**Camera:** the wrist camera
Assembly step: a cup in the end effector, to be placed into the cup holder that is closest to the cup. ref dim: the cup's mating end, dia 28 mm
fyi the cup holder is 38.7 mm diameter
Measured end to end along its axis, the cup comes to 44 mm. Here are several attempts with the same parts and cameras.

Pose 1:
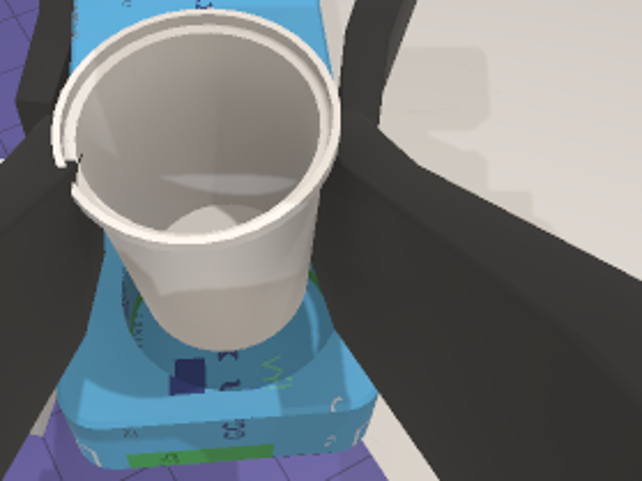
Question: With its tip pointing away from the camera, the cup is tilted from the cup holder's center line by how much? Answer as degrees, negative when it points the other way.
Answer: +3.7
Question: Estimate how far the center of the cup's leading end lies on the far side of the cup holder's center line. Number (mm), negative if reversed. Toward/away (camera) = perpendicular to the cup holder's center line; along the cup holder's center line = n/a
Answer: -1.1

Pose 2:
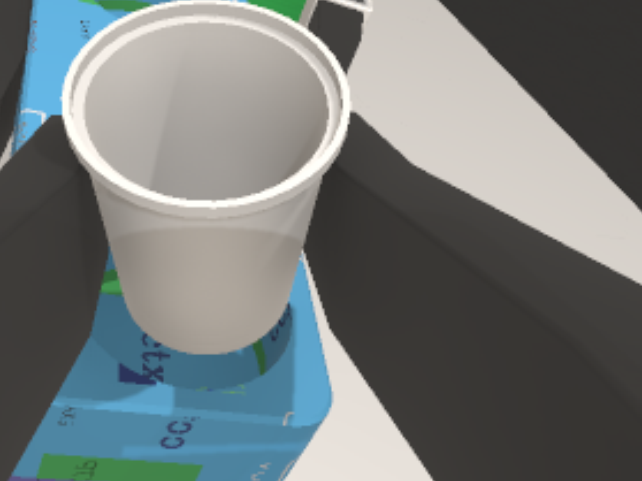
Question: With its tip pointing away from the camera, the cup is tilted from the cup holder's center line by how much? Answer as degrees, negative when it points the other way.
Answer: +15.4

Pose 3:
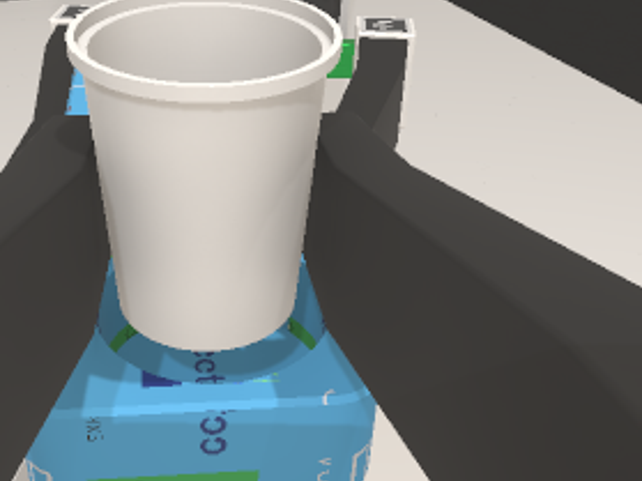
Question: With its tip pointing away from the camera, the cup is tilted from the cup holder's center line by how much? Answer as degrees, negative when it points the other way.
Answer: 0.0
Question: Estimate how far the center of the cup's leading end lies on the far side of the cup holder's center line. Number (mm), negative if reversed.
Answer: -2.6

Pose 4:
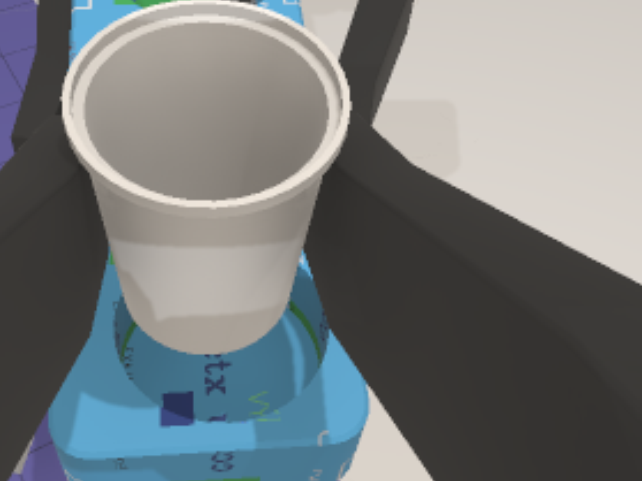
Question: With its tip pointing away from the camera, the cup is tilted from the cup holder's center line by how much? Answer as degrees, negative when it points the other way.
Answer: +0.4
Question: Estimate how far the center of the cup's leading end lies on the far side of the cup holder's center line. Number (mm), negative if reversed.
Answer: -0.3
